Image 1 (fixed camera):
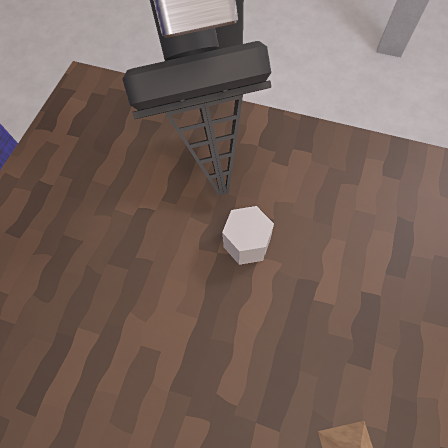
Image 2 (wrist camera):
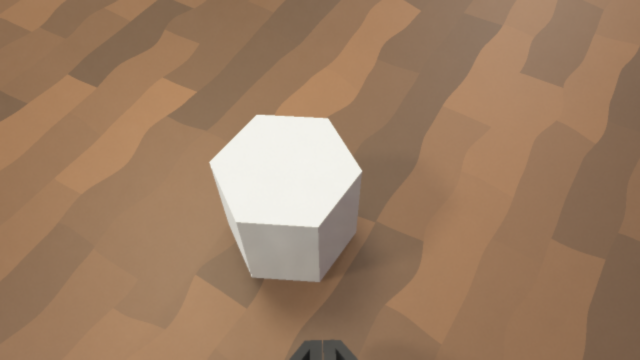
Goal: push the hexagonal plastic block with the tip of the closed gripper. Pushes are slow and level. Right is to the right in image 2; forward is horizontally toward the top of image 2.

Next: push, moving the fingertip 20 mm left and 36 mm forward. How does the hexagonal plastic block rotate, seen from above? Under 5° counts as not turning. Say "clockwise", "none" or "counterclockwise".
clockwise

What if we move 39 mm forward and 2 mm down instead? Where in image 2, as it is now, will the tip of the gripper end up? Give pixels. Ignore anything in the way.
(321, 218)
